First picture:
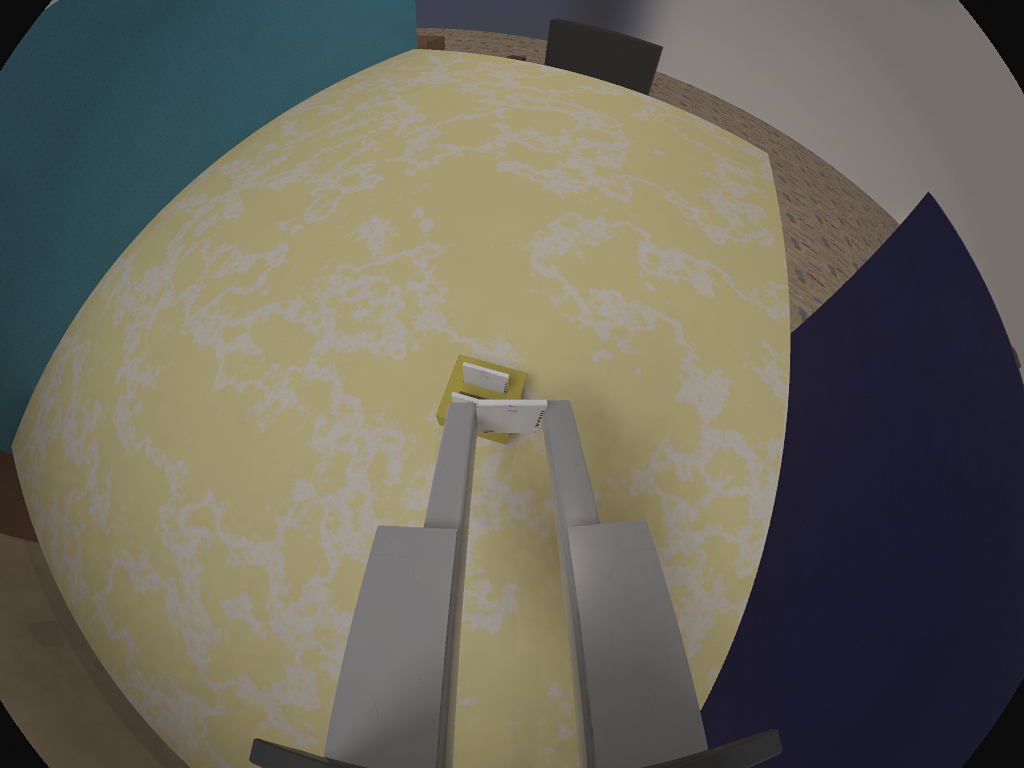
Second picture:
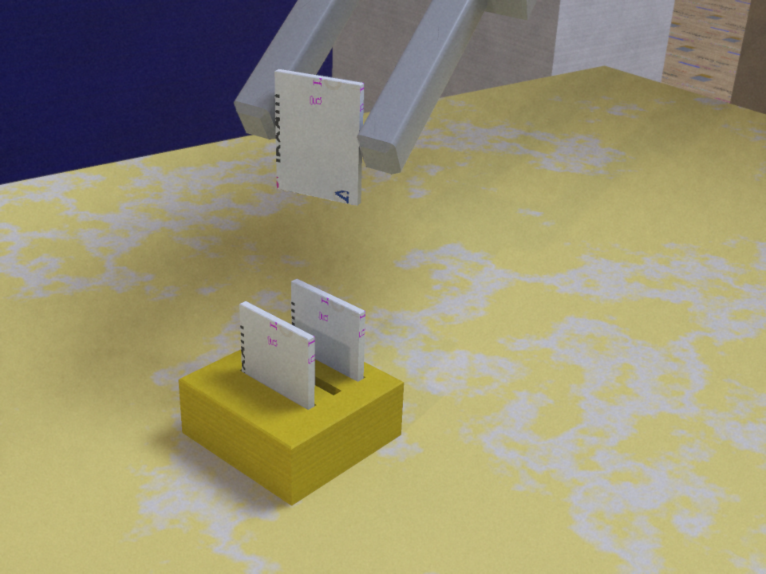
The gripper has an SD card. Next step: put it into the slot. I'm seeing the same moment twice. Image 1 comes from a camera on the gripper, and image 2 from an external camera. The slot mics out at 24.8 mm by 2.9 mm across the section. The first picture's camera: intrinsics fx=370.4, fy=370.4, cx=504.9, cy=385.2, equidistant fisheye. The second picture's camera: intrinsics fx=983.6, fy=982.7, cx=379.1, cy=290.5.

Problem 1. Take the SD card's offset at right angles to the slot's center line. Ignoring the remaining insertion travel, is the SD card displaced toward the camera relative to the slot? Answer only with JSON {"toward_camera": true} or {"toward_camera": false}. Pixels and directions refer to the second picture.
{"toward_camera": false}

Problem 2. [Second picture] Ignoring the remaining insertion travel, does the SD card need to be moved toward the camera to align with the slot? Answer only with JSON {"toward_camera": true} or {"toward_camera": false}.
{"toward_camera": true}

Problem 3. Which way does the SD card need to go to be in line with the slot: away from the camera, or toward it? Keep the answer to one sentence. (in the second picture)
It needs to go toward the camera.

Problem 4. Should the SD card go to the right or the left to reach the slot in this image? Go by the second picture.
The left

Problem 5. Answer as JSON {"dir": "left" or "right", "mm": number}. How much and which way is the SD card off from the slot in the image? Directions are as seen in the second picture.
{"dir": "right", "mm": 4.0}

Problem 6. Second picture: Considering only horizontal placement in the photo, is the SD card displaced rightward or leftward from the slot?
It's displaced rightward.

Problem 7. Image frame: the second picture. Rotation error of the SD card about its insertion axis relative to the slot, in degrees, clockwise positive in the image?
-17
